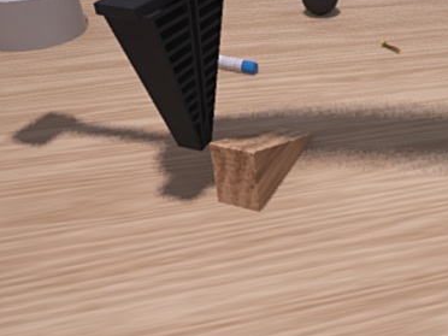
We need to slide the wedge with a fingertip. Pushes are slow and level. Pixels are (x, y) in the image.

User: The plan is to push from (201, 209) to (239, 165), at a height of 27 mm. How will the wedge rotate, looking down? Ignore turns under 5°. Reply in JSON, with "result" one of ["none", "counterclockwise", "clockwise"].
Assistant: {"result": "none"}
